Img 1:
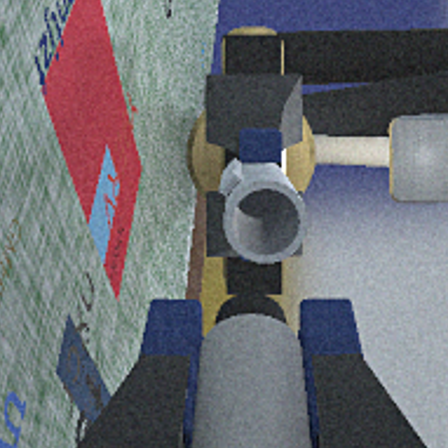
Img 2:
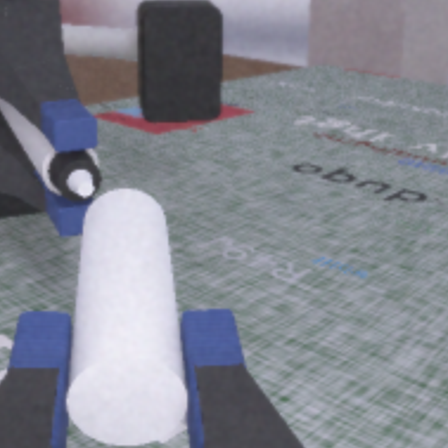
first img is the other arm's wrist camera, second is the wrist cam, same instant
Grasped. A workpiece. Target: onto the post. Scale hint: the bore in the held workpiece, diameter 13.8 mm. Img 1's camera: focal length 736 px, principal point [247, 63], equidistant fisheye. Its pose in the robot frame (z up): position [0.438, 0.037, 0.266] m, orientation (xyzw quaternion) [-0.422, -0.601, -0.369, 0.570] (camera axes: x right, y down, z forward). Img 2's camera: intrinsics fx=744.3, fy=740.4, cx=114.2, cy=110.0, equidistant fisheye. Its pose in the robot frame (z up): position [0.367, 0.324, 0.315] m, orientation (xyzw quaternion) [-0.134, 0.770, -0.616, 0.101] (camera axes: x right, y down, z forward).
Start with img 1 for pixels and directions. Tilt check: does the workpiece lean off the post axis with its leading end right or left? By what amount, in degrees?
1° right
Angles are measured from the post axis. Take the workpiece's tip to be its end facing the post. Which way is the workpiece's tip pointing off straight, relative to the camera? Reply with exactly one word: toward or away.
toward
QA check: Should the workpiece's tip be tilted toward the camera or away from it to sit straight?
The tip should be tilted 18° away from the camera.
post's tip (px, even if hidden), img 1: [250, 302]
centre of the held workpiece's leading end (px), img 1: [266, 222]
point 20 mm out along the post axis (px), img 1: [250, 245]
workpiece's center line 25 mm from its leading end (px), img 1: [262, 205]
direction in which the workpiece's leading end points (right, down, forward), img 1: [0.01, -0.05, -1.00]
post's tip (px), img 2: [85, 189]
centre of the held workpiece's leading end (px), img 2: [124, 225]
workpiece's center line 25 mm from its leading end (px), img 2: [125, 287]
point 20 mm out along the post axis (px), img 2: [110, 222]
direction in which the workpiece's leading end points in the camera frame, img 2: [0.01, -0.31, 0.95]
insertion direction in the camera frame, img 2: [-0.31, -0.27, 0.91]
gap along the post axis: 29 mm
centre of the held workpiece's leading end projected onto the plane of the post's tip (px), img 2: [87, 177]
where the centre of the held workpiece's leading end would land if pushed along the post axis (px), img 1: [269, 300]
